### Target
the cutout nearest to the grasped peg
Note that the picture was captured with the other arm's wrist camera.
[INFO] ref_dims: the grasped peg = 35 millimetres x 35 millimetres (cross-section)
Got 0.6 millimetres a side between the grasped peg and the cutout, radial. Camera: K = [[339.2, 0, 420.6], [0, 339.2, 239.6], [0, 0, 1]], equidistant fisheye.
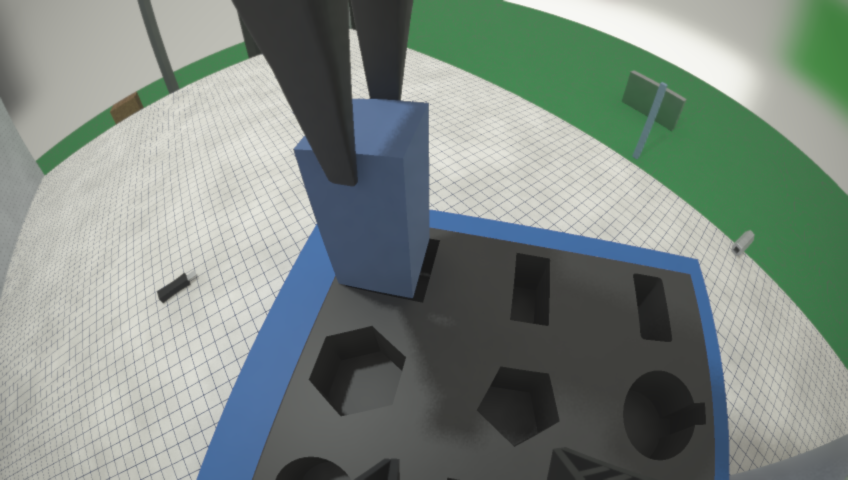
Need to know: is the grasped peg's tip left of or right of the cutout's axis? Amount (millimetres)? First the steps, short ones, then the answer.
Leading end at x=385, y=260, cutout at x=394, y=262
Gap along the axis ≈ 0.3 mm
Pushed straight in, it lands at x=385, y=260
Its miss has a component of 8.8 px left
Scale that way ≈ 2.12 px/mm
Offset = 8.8 / 2.12 = 4.2 mm
So: 4.2 mm left
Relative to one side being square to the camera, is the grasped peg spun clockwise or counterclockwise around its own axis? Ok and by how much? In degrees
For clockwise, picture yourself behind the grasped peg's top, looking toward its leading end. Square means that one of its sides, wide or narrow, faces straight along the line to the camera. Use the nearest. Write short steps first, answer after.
Across its leading end, its midline runs from x=351, y=254 to x=421, y=266
Square to the camera, that would run from x=349, y=266 to x=421, y=254
So it's rolled about 24° clockwise
So: 24° clockwise
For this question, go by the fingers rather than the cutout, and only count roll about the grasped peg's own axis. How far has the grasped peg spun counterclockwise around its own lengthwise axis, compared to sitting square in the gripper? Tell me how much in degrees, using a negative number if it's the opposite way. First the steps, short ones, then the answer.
Across its leading end, its midline runs from x=351, y=254 to x=421, y=266
Square in the fingers, that would run from x=351, y=252 to x=421, y=268
So it's rolled about 3° counterclockwise
So: 3
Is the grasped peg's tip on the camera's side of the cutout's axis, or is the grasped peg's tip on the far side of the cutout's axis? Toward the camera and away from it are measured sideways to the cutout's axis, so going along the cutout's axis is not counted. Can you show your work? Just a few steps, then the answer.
Leading end at x=385, y=260, cutout at x=394, y=262
Gap along the axis ≈ 0.3 mm
Pushed straight in, it lands at x=385, y=260
Its miss has a component of 3.2 px away from the camera
Scale that way ≈ 1.69 px/mm
Offset = 3.2 / 1.69 = 1.9 mm
So: Far side
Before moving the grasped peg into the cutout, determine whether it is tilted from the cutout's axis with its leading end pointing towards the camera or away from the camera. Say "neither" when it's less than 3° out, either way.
neither
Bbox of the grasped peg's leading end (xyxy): [338, 228, 429, 298]
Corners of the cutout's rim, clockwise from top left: x=371, y=228, x=440, y=240, x=423, y=302, x=345, y=286
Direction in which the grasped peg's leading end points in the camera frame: [0.02, 0.65, 0.76]
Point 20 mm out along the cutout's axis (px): x=390, y=234
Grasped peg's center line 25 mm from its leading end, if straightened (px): x=379, y=224
